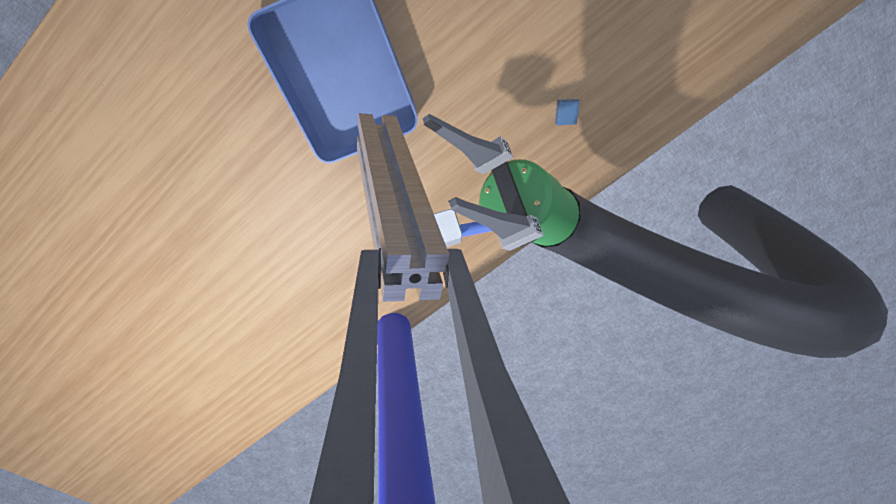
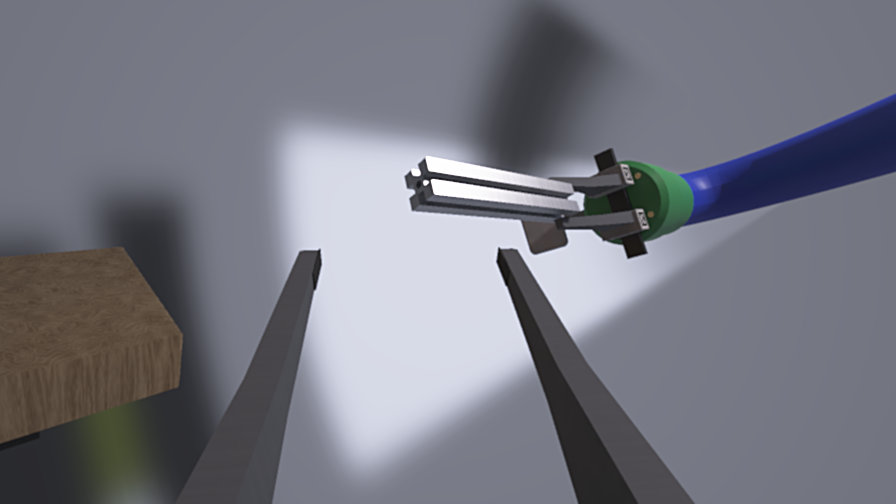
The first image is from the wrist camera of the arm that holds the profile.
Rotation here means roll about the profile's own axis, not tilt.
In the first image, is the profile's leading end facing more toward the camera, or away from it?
Away
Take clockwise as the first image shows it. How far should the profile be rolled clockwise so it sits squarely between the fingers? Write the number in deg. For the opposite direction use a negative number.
-5
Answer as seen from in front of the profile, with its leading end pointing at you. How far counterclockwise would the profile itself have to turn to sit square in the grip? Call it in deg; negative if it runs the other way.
-5
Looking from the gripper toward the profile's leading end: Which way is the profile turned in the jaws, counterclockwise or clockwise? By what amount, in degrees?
Clockwise, 5°
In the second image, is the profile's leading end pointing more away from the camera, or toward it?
Toward
